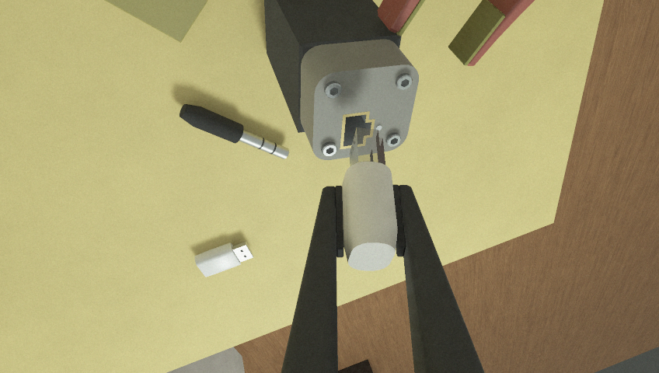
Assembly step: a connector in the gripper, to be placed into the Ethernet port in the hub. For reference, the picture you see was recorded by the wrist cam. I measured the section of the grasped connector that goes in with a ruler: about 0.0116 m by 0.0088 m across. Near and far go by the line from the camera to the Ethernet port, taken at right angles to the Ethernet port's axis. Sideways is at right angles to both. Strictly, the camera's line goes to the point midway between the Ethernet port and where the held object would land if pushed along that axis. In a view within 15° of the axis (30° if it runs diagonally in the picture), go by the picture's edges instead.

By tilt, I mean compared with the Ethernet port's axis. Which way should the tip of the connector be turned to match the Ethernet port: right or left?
Left
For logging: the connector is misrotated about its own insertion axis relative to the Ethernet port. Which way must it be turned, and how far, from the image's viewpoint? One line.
counterclockwise 4 degrees
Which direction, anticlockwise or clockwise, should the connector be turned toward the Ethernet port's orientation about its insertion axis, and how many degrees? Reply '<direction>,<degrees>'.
anticlockwise,4
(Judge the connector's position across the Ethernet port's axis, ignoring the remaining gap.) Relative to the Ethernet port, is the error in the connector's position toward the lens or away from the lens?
Toward the lens
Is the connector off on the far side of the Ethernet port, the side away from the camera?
No
